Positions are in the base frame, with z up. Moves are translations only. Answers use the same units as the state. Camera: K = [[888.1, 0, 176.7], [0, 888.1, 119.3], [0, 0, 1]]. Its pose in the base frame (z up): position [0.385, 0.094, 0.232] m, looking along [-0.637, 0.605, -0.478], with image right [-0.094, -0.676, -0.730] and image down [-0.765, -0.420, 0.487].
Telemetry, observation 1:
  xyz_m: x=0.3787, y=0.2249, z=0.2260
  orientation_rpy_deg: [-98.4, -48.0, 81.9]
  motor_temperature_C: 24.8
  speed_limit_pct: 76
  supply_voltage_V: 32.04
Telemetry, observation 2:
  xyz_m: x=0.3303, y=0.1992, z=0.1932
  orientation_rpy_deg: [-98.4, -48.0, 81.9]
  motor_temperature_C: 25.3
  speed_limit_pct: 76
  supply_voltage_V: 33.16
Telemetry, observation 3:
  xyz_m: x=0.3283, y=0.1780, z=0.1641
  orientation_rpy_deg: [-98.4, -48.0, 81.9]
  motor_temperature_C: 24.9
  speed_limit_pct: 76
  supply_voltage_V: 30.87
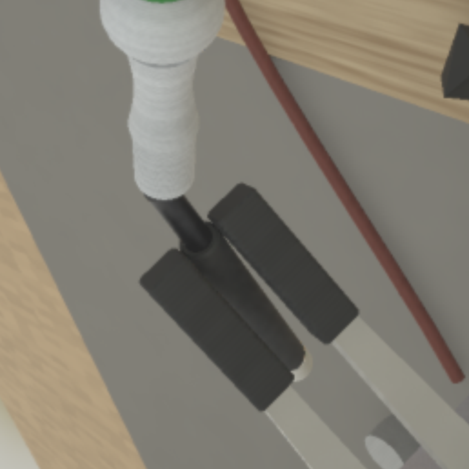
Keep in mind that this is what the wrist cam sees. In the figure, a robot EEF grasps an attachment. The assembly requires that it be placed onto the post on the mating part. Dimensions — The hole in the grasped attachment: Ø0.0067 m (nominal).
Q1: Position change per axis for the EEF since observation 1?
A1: x=-0.0504, y=-0.0469, z=-0.0619

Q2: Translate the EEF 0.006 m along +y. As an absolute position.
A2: x=0.3283, y=0.1840, z=0.1641

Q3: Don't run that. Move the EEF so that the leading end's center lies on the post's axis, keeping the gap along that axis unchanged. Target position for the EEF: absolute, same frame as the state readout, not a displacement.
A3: x=0.3276, y=0.1809, z=0.1656
